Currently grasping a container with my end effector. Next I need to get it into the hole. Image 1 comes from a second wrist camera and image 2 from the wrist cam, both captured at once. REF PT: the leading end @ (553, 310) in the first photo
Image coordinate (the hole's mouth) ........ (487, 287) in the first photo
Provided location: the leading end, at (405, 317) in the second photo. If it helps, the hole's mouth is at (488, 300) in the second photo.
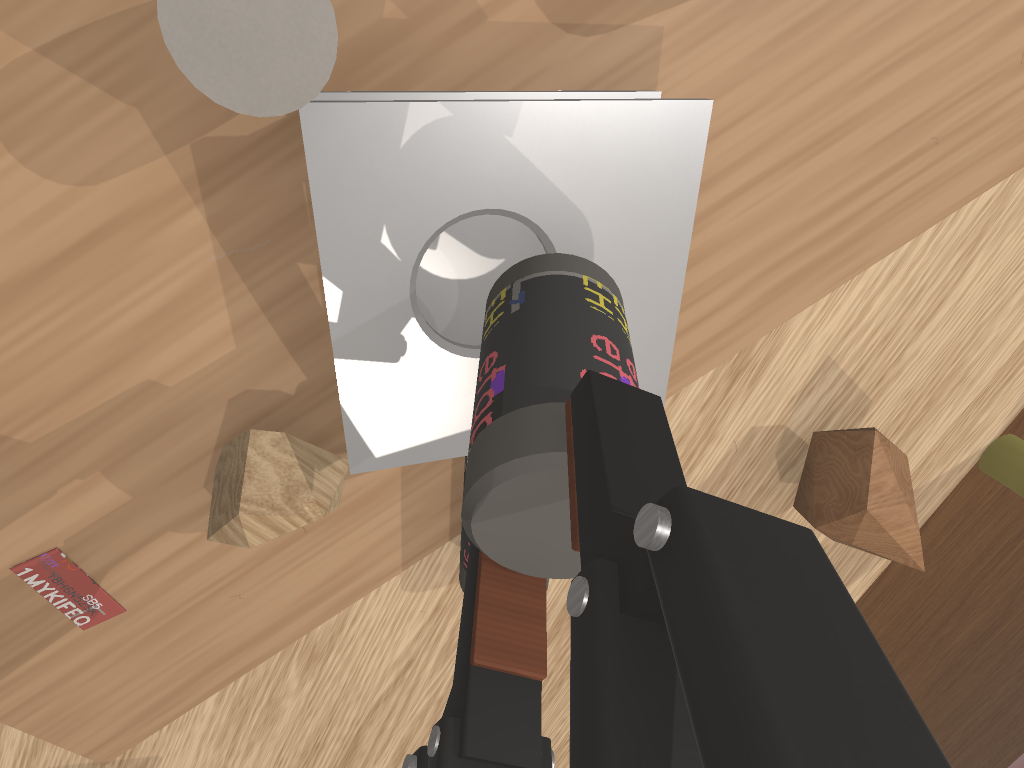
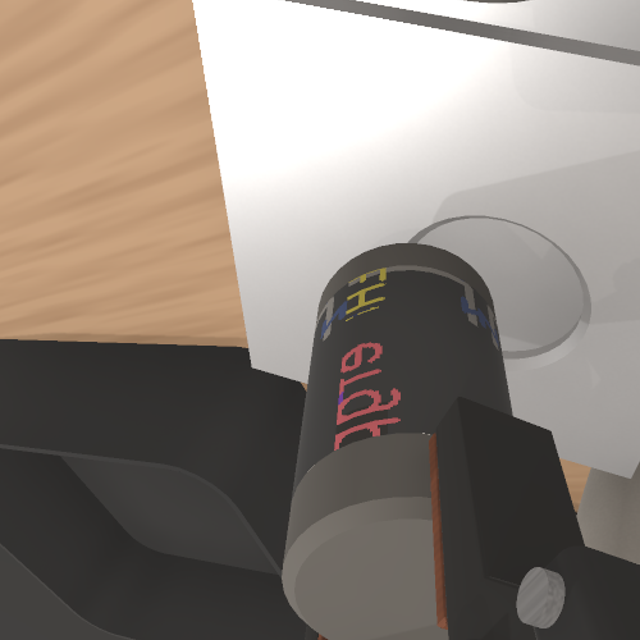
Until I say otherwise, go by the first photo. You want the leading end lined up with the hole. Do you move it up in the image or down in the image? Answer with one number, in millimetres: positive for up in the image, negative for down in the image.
+3.0
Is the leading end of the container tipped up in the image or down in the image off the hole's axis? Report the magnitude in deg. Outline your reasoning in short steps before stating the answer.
Leading end at (553, 310)
50 mm back along its center line: (558, 446)
If it were straight, that would be at (640, 403)
The difference has a component of 39.5 px down in the image
At about 4.12 px/mm, that's 39.5 / 4.12 = 9.6 mm
Its rear end leans asin(9.6 / 50) = 11° that way, so its leading end points up in the image
Final answer: 11 degrees up
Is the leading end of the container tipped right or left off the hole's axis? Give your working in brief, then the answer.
Leading end at (553, 310)
50 mm back along its center line: (558, 446)
If it were straight, that would be at (640, 403)
The difference has a component of 72.6 px left
At about 4.6 px/mm, that's 72.6 / 4.6 = 15.8 mm
Its rear end leans asin(15.8 / 50) = 18° that way, so its leading end points right
Final answer: right
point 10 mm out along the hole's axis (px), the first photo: (497, 300)
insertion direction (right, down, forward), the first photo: [-0.29, -0.47, 0.83]
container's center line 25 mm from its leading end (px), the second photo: (406, 392)
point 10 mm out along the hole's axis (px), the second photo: (476, 331)
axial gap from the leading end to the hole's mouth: 14.0 mm
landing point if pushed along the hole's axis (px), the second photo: (425, 274)
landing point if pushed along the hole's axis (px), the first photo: (537, 292)
